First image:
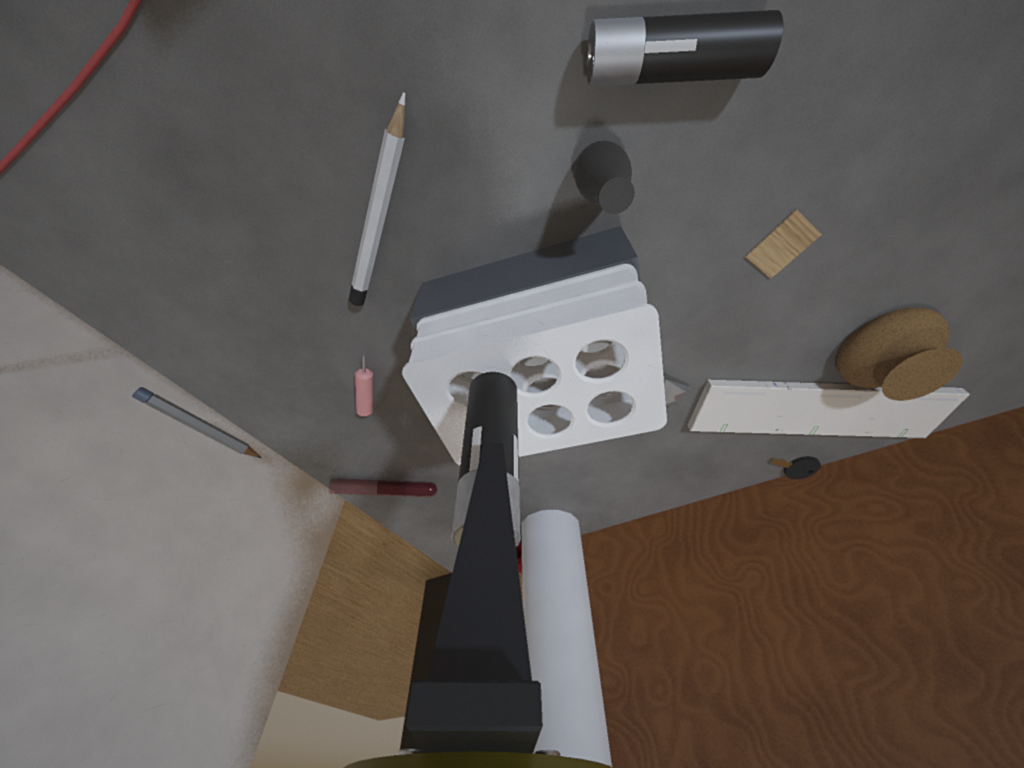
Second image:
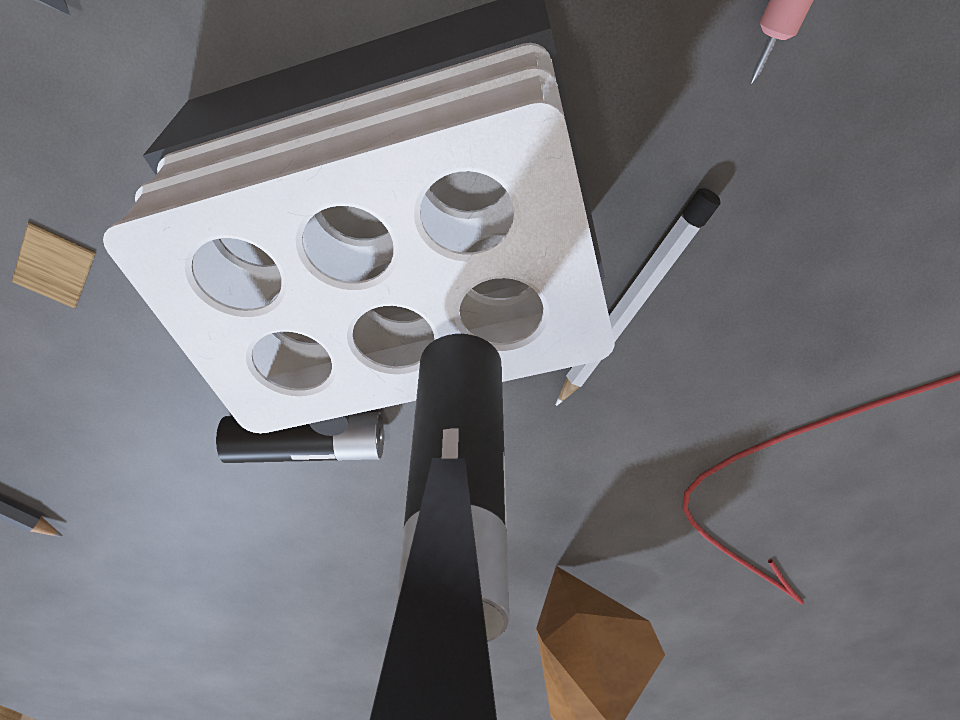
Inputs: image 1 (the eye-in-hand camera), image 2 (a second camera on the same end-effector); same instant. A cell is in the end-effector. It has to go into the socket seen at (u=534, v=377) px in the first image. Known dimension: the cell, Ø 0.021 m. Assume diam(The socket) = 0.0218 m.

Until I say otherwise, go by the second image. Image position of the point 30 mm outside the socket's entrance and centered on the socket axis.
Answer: [381, 422]

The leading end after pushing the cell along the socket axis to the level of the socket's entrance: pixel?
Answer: [461, 341]

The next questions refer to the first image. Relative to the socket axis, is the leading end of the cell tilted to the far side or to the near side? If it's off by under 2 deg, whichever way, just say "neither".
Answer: neither

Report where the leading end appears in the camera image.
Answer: [493, 390]

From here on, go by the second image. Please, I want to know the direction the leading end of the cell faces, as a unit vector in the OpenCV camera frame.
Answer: [0.00, -0.67, 0.74]

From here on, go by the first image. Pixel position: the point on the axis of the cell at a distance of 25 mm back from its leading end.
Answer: [491, 432]

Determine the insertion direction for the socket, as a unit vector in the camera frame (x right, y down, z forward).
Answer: [0.00, -0.65, 0.76]

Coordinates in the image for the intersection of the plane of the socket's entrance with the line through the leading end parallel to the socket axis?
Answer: [494, 376]

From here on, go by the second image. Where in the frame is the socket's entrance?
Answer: [393, 340]

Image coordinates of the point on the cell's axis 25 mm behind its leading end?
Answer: [458, 437]

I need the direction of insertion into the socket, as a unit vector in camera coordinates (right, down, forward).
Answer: [0.00, -0.66, 0.75]

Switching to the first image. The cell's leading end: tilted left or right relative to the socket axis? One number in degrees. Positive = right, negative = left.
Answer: 0

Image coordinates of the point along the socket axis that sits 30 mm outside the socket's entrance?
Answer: [537, 425]

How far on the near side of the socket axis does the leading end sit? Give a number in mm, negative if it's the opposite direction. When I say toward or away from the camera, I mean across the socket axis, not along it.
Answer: 0

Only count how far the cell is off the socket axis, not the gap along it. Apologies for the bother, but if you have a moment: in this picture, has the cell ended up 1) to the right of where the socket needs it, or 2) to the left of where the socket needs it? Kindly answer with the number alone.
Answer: 2

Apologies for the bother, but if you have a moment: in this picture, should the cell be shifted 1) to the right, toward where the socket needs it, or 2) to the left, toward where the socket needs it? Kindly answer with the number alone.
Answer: 1

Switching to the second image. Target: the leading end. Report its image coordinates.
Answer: [460, 363]

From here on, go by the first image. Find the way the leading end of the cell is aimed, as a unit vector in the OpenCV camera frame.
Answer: [0.00, -0.64, 0.77]
